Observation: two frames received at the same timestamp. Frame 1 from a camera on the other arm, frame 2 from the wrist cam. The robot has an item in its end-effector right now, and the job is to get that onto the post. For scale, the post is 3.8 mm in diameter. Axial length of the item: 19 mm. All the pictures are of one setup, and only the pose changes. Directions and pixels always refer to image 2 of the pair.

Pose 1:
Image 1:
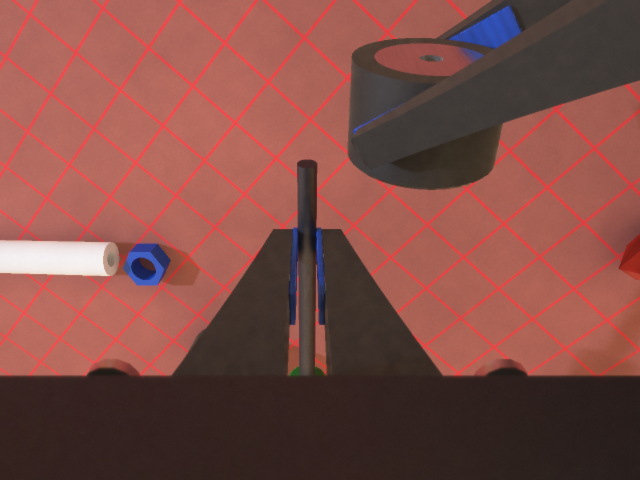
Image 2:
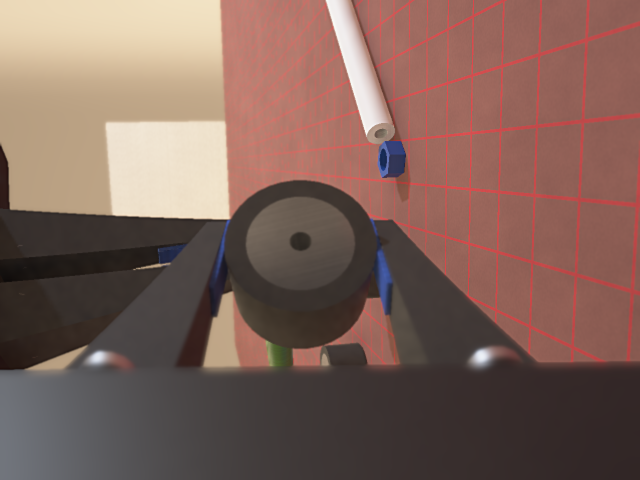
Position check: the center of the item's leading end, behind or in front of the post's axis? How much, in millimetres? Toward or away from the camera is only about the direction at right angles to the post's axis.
in front, 20.7 mm
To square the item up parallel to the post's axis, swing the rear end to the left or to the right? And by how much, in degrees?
0°
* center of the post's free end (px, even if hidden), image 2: (265, 208)

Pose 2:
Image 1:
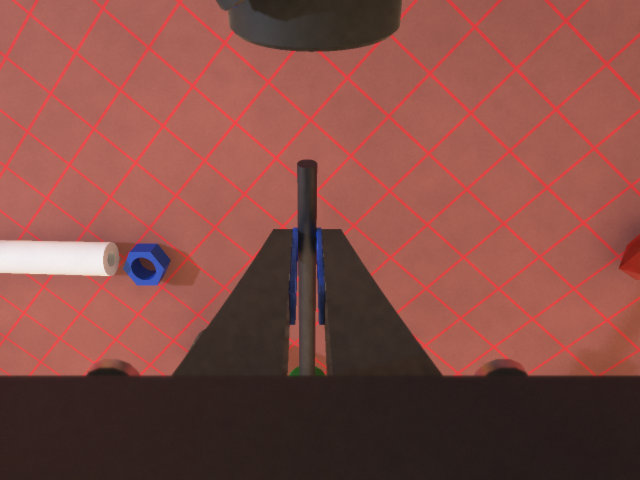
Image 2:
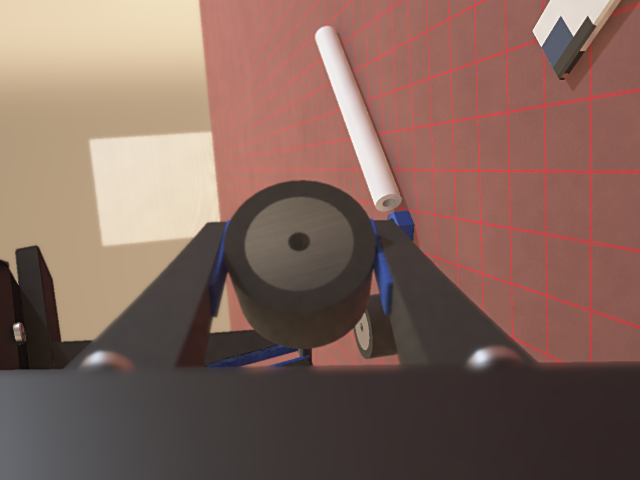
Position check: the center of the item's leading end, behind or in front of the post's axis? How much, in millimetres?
in front, 1.3 mm
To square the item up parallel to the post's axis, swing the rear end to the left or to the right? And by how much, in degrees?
right, 2°
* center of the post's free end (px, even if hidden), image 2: (304, 327)

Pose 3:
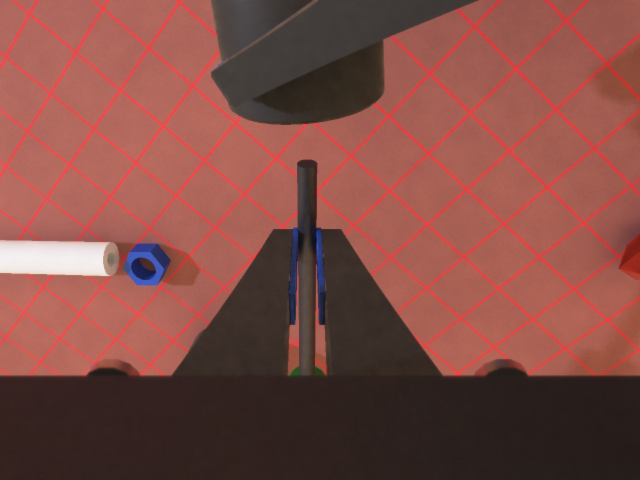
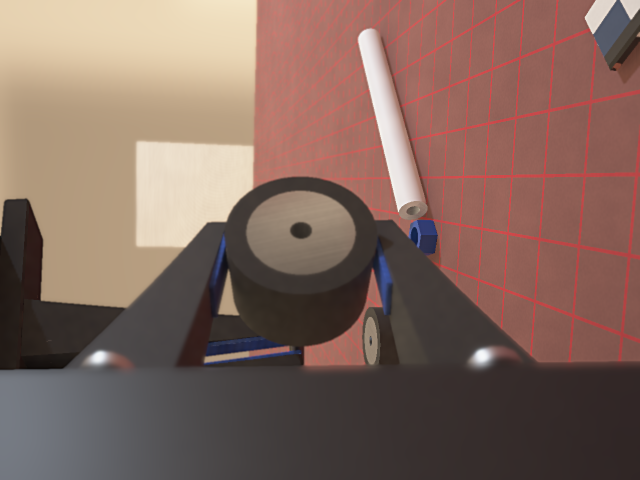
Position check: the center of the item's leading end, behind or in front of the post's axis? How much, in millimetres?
behind, 0.4 mm
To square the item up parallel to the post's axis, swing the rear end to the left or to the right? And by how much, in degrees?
left, 1°
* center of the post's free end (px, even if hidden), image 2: (296, 316)

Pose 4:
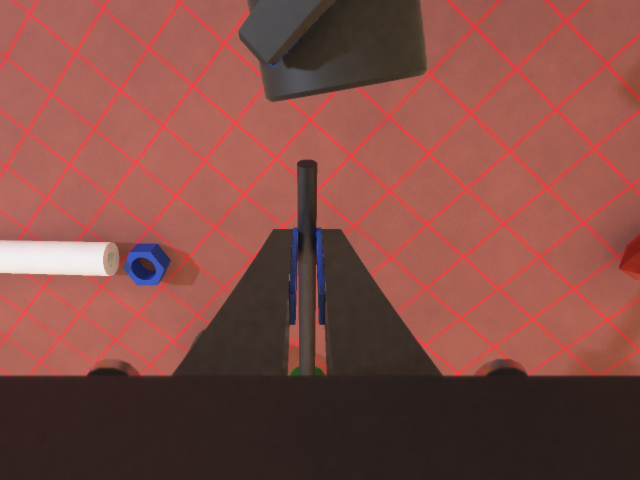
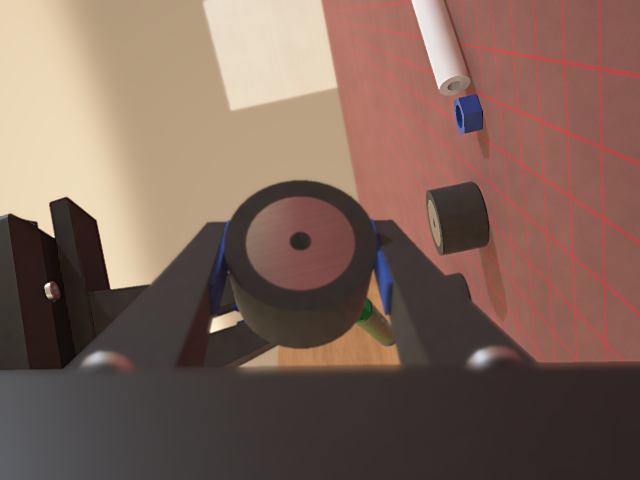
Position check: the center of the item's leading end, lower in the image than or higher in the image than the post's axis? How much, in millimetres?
lower, 7.1 mm
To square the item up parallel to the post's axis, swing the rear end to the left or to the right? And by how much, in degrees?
left, 14°
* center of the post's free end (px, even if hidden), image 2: (318, 270)

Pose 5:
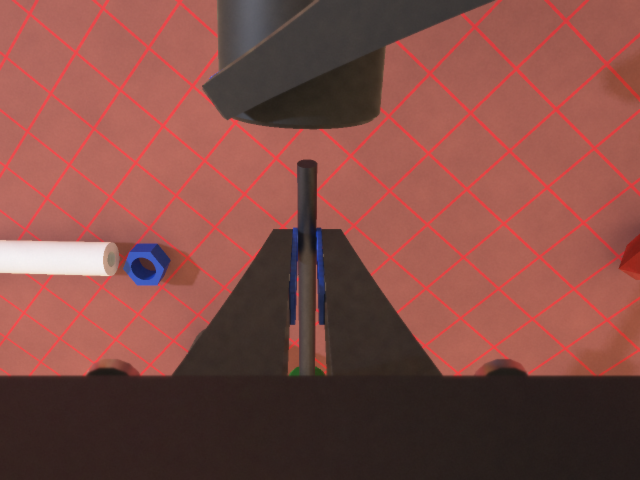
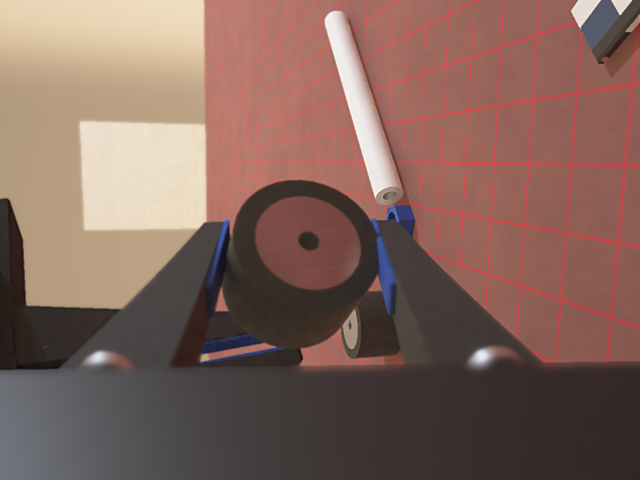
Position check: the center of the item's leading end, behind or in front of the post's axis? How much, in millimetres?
behind, 0.4 mm
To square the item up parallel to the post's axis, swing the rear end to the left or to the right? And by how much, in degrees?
left, 10°
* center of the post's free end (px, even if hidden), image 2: (297, 311)

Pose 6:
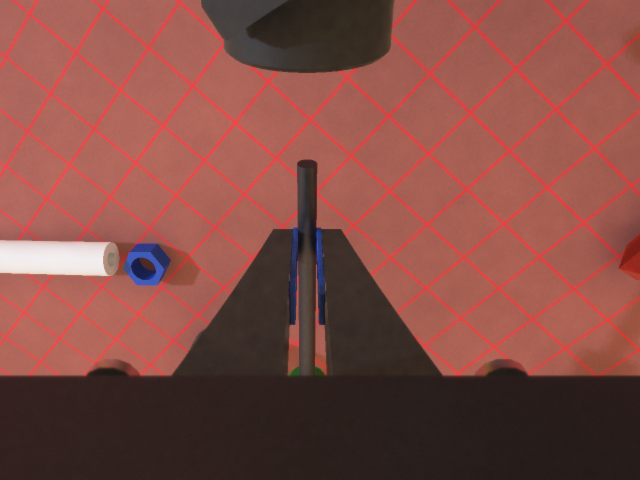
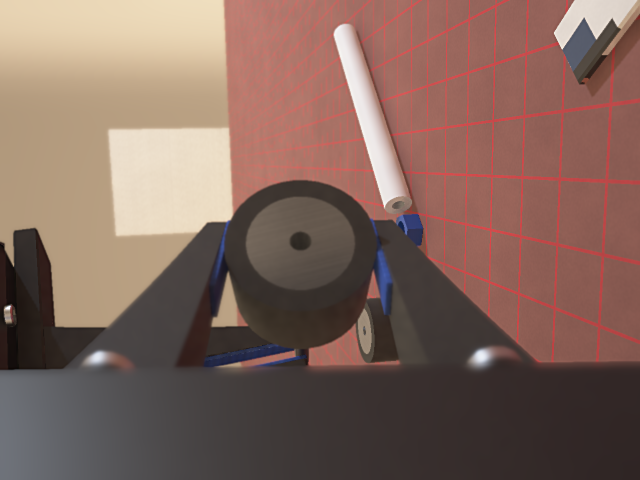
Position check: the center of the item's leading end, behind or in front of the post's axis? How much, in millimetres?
0.0 mm
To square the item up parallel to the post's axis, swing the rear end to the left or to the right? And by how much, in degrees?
0°
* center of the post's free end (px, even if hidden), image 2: (301, 326)
